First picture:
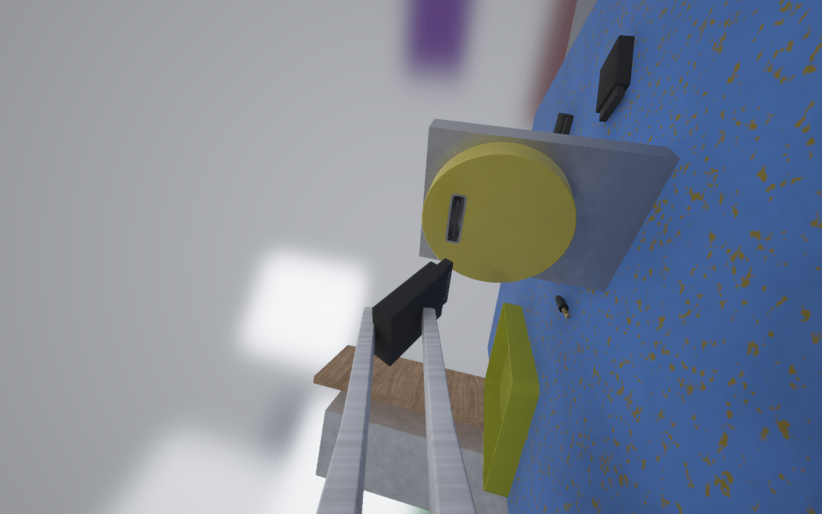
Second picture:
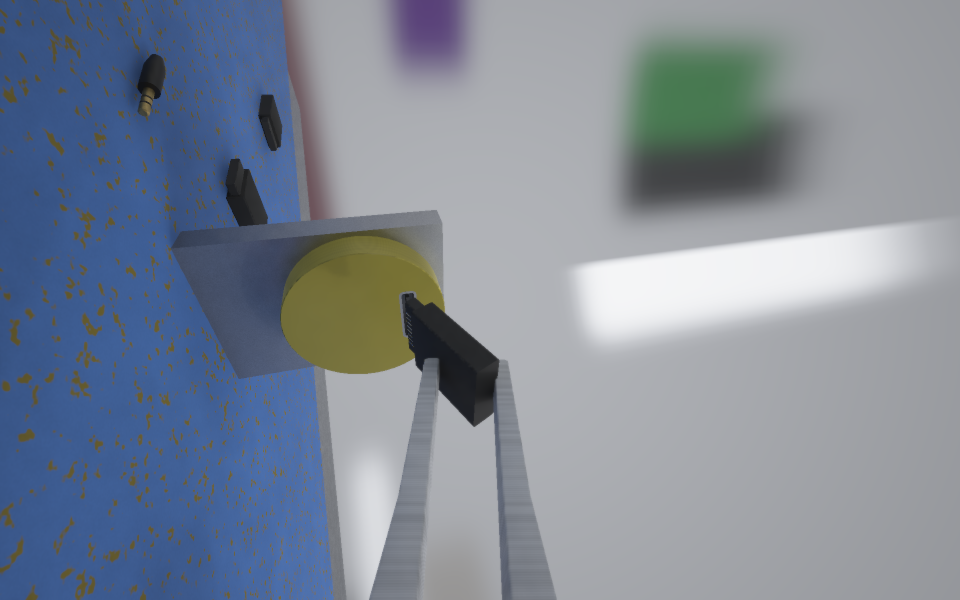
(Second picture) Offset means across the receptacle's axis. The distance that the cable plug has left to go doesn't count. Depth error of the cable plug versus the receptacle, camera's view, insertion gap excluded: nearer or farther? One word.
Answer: nearer
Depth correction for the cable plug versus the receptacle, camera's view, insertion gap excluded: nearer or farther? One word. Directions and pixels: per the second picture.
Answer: farther
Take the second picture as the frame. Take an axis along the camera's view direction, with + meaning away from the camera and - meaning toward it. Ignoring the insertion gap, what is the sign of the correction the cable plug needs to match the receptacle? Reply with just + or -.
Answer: +
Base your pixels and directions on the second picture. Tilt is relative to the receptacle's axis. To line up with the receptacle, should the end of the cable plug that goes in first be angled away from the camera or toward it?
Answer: away
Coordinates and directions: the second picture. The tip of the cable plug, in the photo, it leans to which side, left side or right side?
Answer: left
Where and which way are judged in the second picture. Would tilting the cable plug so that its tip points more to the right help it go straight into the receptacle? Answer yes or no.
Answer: yes
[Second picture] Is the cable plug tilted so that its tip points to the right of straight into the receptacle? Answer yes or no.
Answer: no
